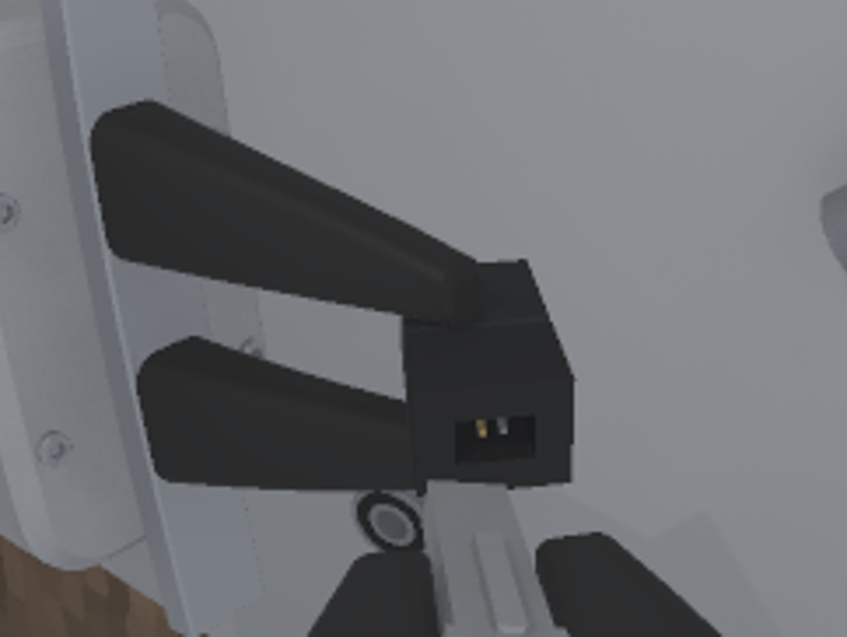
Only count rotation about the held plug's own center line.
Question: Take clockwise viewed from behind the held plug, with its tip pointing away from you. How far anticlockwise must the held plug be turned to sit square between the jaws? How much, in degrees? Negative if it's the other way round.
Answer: 9.9
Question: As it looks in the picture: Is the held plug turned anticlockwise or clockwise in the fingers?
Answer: clockwise
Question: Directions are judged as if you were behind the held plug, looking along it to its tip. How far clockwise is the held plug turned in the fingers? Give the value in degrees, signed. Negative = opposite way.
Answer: 9.9
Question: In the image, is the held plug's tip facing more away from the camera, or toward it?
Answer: away
